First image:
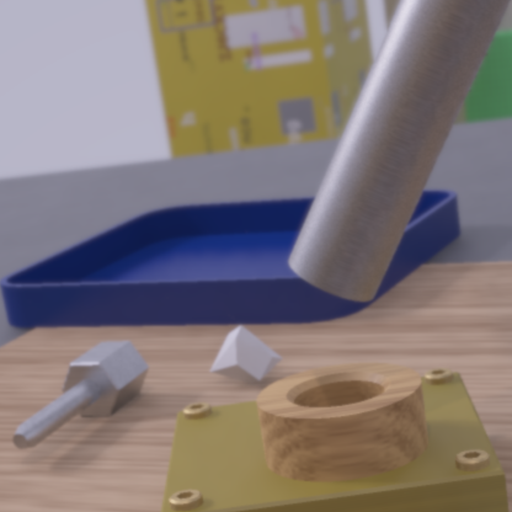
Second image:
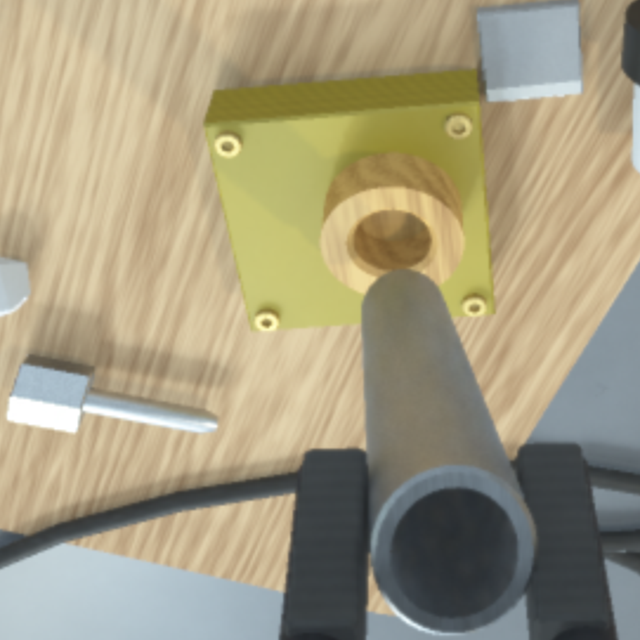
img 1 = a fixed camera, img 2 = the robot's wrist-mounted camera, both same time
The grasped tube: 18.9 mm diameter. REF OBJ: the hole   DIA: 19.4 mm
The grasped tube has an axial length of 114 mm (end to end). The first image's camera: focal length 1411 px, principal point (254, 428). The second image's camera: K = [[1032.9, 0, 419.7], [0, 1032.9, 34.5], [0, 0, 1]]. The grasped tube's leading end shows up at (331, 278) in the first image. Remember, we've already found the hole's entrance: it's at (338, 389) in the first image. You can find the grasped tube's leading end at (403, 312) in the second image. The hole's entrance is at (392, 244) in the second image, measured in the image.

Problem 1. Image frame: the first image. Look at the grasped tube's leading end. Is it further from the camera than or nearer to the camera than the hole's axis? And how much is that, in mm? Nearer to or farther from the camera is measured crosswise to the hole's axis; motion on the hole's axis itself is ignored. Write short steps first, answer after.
The first image: tip at (331, 278), hole at (338, 389)
The second image: tip at (403, 312), hole at (392, 244)
Let g be the gap along the axis, d the offset away from the first image's camera, and s the offset to the right in the first image
s ≈ 1.7 mm
In the first image it looks 22.5 mm out along the axis: 0.95 g + 0.31 d = 22.5
In the second image it looks 2.9 mm across the axis (right is positive): -0.99 d - 0.11 s = 2.9
Solving: g = 24.7 mm, d = -3.1 mm
So: Nearer, 3.1 mm
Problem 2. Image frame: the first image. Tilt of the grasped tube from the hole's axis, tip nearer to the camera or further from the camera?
Further
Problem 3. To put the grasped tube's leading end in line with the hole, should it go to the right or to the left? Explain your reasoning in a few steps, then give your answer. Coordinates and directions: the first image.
Tip at (331, 278), hole at (338, 389)
Gap along the axis ≈ 24.7 mm
Pushed straight in, it lands at (347, 392)
Its miss has a component of 8.1 px to the right
Scale that way ≈ 4.77 px/mm
Offset = 8.1 / 4.77 = 1.7 mm
So: Left
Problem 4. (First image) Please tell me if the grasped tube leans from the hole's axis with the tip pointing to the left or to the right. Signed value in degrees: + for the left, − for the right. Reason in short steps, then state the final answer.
Tip at (331, 278)
50 mm back along its center line: (435, 45)
If it were straight, that would be at (296, 25)
The difference has a component of 133.5 px to the right
At about 5.29 px/mm, that's 133.5 / 5.29 = 25.2 mm
Its rear end leans asin(25.2 / 50) = 30° that way, so its tip points to the left
So: 30
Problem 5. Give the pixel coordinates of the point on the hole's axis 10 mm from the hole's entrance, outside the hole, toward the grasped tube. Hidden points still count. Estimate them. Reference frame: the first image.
(332, 344)
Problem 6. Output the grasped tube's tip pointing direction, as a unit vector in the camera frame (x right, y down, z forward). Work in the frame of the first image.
[-0.37, 0.83, 0.41]
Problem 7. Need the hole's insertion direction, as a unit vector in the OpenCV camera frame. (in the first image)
[0.15, 0.93, 0.33]
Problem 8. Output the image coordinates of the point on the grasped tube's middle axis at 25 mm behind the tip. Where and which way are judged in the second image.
(410, 342)
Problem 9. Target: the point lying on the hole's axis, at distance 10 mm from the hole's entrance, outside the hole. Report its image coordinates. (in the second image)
(391, 273)
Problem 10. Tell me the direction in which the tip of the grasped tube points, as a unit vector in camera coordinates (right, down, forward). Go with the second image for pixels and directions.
[-0.07, 0.03, 1.00]
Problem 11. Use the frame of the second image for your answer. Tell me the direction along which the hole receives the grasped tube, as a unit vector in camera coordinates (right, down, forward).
[-0.01, -0.49, 0.87]
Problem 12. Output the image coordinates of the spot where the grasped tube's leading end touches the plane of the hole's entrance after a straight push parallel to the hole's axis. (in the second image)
(404, 238)
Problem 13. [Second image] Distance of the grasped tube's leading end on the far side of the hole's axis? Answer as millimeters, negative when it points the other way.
-2.0
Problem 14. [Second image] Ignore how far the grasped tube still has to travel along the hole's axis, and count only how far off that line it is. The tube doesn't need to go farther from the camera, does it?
Yes, it does.
